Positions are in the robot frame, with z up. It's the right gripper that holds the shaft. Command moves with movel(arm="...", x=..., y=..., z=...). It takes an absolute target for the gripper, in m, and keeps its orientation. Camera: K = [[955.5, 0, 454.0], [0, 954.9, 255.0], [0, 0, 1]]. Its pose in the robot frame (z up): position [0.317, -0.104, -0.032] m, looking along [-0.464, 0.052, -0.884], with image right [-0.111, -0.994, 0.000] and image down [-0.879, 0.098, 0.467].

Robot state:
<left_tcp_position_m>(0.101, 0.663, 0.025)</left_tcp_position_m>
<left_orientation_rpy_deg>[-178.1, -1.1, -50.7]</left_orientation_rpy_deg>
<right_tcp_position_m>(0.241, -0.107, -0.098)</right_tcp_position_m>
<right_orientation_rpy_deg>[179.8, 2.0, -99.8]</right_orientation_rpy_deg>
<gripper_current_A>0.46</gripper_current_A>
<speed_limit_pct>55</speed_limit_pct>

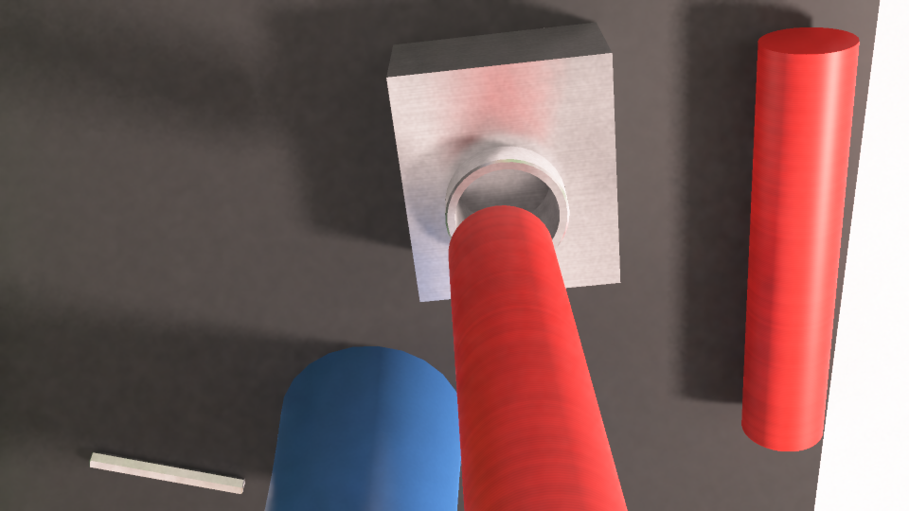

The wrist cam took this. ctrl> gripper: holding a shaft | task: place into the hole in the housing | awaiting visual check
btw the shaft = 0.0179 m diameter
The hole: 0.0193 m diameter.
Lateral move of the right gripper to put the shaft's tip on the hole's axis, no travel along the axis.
movel(arm="right", x=0.240, y=-0.109, z=-0.098)
